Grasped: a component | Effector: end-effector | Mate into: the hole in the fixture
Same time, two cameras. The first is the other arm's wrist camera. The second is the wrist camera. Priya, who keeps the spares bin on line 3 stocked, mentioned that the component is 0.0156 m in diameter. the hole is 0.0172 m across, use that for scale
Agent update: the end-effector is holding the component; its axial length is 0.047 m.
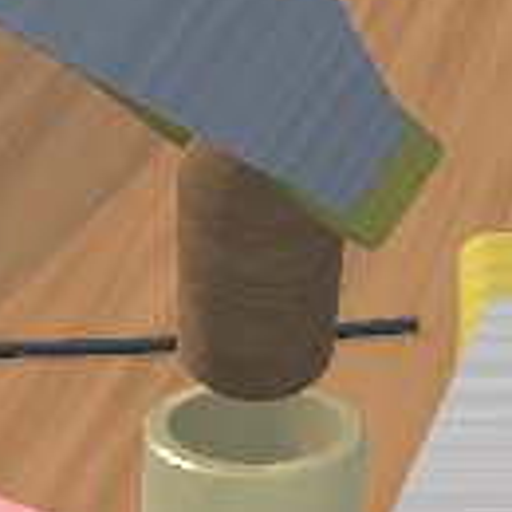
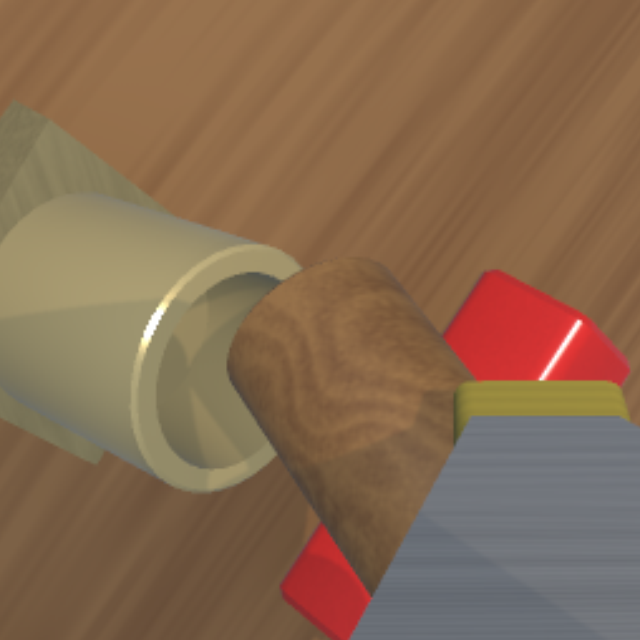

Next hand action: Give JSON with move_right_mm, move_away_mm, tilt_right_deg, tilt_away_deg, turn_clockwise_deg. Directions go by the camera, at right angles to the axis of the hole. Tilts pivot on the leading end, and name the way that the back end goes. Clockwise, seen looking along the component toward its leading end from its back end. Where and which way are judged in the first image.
{"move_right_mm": 0.1, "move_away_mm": -5.6, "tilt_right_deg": -1, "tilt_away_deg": 27, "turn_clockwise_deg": 0}
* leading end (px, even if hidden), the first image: (256, 342)
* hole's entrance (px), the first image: (255, 424)
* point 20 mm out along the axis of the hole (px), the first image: (260, 232)
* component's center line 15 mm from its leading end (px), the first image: (260, 241)
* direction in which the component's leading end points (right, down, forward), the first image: [-0.10, 0.63, 0.77]
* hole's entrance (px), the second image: (236, 372)
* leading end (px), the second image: (311, 328)
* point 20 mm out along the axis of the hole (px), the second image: (418, 449)
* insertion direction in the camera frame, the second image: [-0.77, -0.34, 0.54]
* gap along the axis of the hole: 6 mm
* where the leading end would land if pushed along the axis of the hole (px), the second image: (258, 308)
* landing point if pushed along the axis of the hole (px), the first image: (254, 399)
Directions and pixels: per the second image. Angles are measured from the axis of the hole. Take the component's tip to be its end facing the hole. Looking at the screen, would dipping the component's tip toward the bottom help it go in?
Yes
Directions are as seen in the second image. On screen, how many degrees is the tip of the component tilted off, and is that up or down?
27°, up
